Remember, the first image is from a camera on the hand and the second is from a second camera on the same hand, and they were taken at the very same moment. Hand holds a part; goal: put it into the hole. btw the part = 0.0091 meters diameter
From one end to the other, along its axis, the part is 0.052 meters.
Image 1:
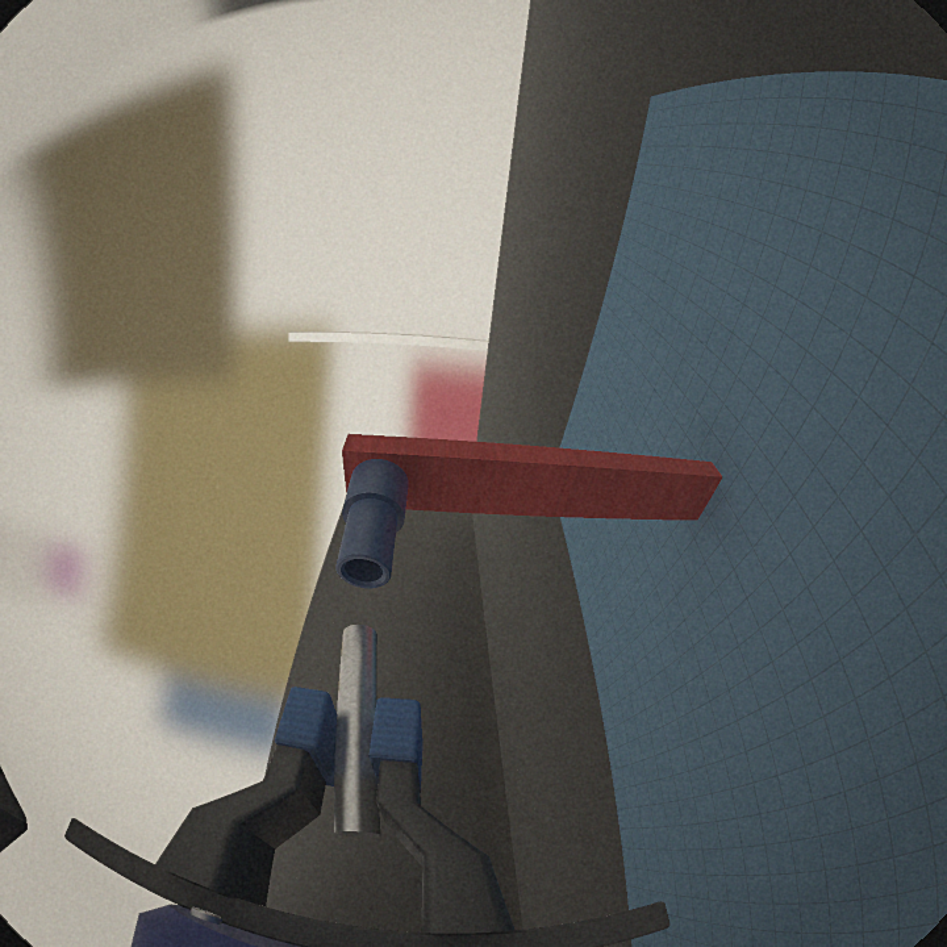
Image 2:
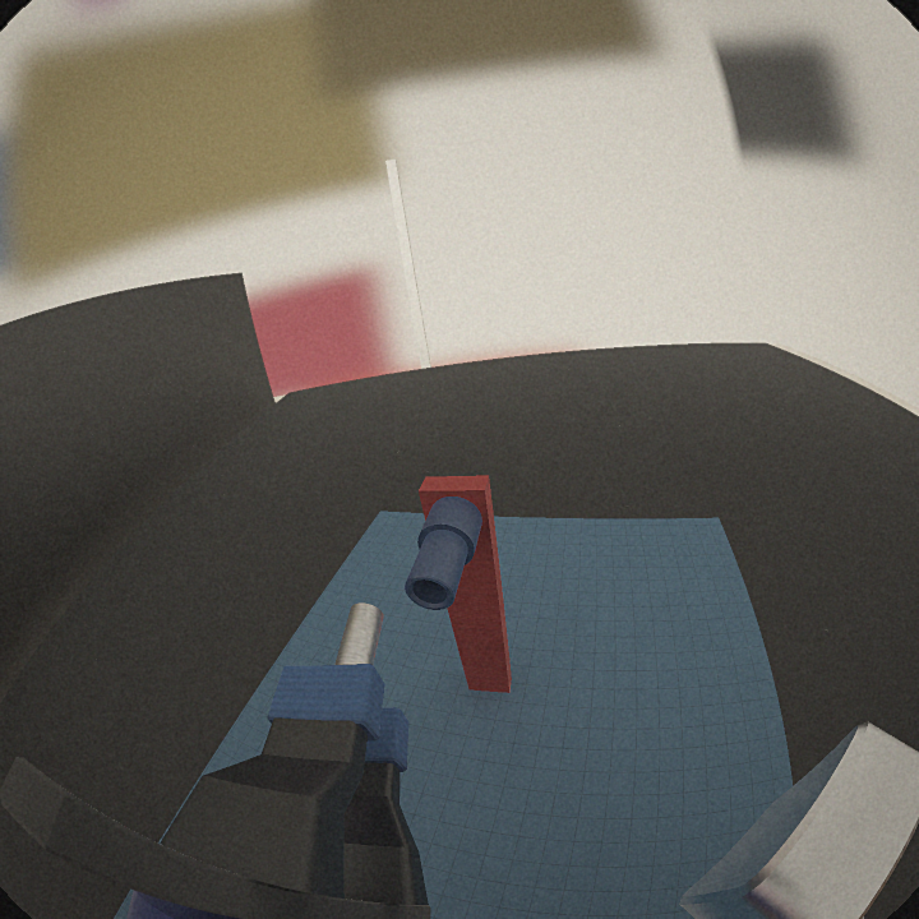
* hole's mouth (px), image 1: [363, 573]
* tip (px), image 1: [360, 634]
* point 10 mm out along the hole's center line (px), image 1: [357, 607]
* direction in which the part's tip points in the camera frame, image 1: [-0.14, -0.51, 0.85]
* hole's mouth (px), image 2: [428, 594]
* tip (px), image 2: [367, 613]
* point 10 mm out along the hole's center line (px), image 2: [418, 622]
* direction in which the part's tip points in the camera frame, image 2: [0.05, -0.53, 0.84]
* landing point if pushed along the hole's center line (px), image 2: [379, 587]
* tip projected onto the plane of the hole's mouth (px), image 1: [364, 604]
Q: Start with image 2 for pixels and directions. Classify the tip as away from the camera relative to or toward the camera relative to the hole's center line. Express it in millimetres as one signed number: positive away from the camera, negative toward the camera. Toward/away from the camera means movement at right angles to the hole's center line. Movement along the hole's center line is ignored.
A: 6.1
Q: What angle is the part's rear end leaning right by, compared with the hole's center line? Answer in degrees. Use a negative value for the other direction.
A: 9
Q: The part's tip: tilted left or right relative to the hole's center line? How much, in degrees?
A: 9° left
